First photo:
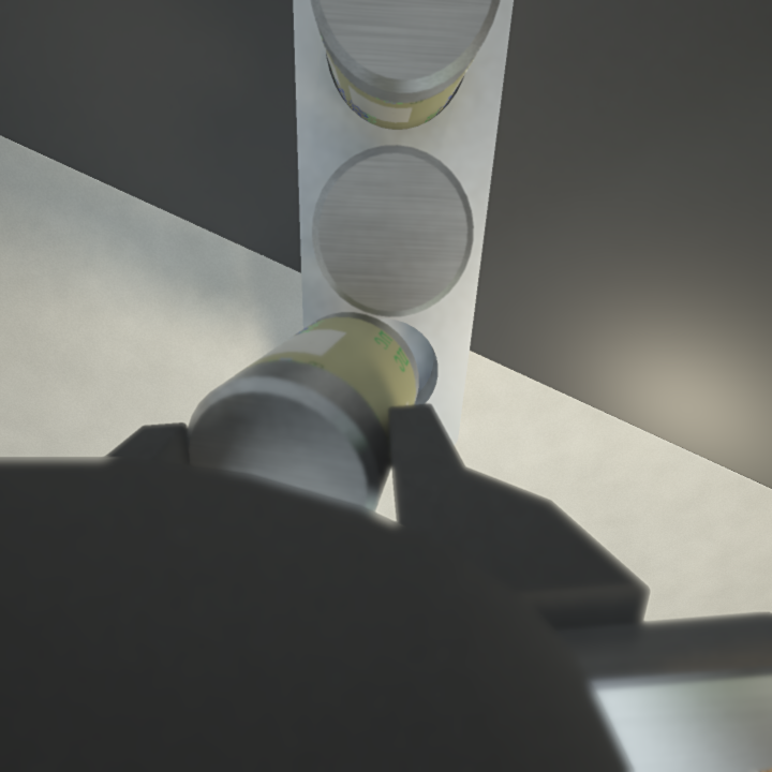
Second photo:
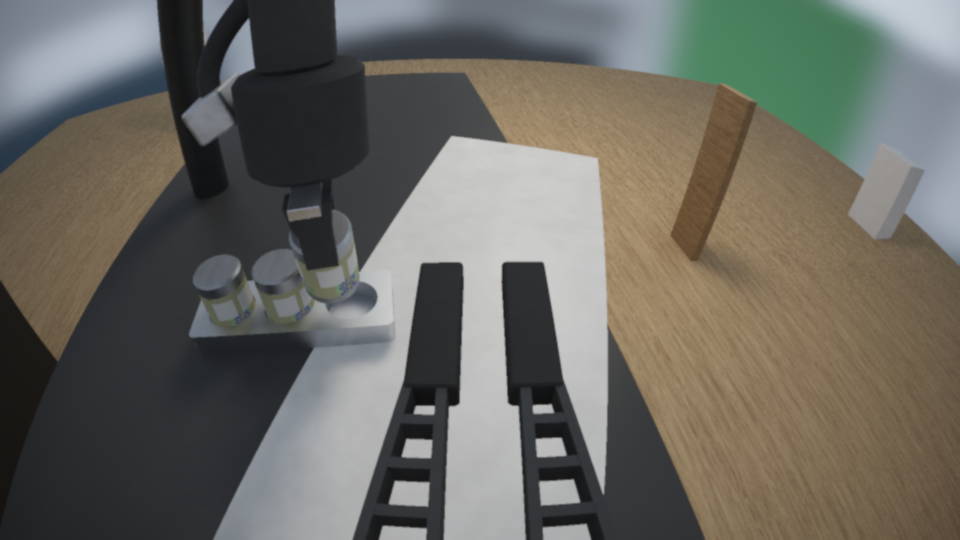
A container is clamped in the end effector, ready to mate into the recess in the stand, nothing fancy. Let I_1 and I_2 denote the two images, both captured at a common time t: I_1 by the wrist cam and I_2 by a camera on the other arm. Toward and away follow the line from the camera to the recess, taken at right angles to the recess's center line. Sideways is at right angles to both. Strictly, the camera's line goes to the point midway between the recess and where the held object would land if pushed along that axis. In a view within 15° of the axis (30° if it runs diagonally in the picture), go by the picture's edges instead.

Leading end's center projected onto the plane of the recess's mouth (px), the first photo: (359, 348)
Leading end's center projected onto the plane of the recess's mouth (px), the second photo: (338, 308)
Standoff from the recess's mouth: 28.6 mm
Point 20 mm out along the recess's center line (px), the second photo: (347, 280)
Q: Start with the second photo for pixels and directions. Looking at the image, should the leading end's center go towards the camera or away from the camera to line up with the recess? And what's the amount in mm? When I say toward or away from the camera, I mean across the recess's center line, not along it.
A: Away, 7.5 mm
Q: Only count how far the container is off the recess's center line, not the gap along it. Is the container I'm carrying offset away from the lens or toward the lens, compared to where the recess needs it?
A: It's offset toward the lens.
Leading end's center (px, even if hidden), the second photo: (332, 281)
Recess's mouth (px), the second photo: (351, 299)
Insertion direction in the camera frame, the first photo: [-0.01, -0.38, 0.93]
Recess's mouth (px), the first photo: (383, 373)
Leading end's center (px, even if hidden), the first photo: (355, 375)
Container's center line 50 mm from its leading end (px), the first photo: (288, 460)
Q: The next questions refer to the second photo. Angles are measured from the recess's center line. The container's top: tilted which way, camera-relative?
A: Toward the camera.
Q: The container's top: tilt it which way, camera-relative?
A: Away from the camera.
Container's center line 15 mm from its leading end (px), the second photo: (329, 269)
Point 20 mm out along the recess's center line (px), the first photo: (383, 393)
